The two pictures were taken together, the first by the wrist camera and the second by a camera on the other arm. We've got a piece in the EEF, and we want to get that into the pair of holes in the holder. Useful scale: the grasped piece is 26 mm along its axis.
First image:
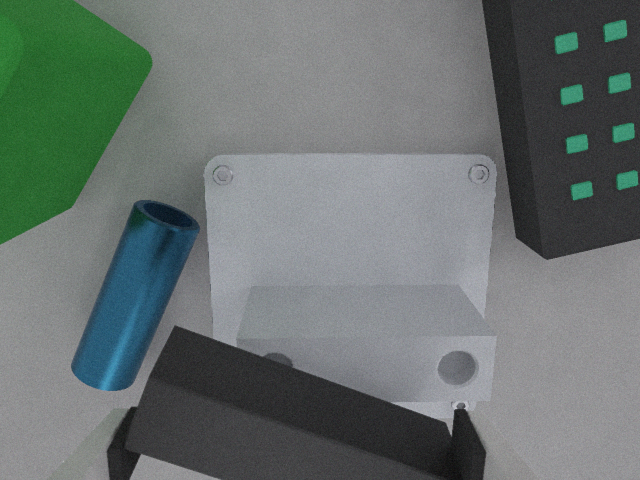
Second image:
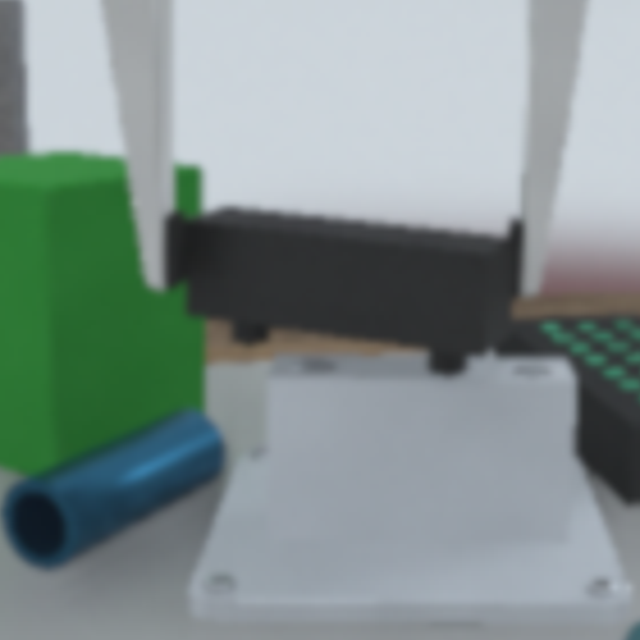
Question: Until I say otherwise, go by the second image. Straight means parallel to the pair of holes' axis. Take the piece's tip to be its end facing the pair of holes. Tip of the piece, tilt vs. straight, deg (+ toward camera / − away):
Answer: -3°
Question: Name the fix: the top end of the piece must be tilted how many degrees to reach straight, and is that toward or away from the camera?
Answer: 3 degrees away from the camera
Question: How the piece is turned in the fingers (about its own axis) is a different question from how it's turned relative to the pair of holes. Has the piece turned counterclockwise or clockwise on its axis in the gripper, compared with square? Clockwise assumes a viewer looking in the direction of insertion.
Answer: Clockwise
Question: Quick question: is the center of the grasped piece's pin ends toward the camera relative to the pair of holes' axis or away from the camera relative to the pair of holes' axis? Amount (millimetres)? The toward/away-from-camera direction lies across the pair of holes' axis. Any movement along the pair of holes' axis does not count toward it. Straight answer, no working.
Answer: 3 mm toward
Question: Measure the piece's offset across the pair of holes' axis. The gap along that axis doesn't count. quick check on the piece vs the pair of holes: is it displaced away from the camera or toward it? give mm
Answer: toward the camera, 3 mm
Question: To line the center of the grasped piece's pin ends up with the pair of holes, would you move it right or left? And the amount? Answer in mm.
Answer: 15 mm right
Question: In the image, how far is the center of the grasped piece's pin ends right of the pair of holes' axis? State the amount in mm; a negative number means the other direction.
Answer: -15
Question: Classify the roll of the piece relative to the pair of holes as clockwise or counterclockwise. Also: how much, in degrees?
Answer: 23° clockwise
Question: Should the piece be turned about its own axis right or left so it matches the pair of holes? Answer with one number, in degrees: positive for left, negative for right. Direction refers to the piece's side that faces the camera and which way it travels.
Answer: -23
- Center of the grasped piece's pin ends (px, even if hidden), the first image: (301, 388)
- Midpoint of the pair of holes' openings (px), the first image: (366, 370)
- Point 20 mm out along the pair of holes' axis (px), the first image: (376, 420)
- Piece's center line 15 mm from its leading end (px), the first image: (300, 430)
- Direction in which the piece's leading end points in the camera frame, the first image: [-0.02, -0.32, 0.95]
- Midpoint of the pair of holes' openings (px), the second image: (422, 367)
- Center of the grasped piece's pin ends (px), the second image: (346, 355)
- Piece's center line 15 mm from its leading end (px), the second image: (346, 283)
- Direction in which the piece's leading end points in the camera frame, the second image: [-0.03, 0.97, 0.24]
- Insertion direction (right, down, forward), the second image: [-0.03, 0.98, 0.20]
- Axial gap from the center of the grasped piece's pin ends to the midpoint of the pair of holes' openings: 3 mm
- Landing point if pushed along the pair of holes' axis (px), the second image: (345, 369)
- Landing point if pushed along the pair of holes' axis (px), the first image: (301, 381)
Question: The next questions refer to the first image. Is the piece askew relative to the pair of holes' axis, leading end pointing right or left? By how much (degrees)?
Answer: 0°
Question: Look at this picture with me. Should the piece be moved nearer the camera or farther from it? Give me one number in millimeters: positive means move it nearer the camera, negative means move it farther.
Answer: +1 mm
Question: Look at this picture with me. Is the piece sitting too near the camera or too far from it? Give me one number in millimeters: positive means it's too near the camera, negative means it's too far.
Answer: -1 mm
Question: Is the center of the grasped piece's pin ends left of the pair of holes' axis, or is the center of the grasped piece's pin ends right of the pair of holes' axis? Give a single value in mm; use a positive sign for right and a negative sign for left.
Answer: -16
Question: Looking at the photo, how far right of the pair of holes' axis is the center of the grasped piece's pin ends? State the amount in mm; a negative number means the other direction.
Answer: -16
